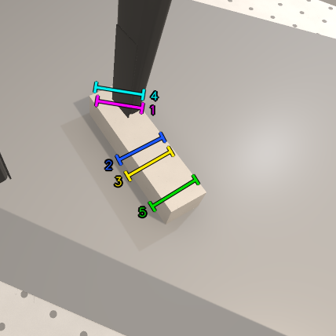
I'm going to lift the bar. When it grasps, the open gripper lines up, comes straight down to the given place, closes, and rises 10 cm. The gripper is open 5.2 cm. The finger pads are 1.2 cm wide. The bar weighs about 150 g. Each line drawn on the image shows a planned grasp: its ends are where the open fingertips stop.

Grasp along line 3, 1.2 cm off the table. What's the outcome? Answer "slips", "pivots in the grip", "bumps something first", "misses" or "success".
success
